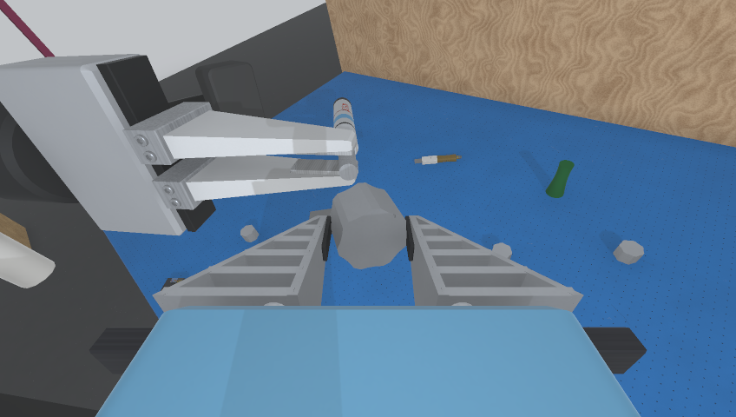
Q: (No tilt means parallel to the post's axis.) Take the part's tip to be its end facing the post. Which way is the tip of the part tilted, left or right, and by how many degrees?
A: Left, 10 degrees
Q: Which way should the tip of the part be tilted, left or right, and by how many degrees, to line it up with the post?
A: Right, 10 degrees
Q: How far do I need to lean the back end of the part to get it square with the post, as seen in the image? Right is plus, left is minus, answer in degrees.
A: -10°
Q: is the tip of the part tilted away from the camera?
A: yes
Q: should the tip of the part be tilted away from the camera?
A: no
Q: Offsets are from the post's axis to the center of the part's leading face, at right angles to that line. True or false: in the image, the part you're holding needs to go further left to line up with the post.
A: True
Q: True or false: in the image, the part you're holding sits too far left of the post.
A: False
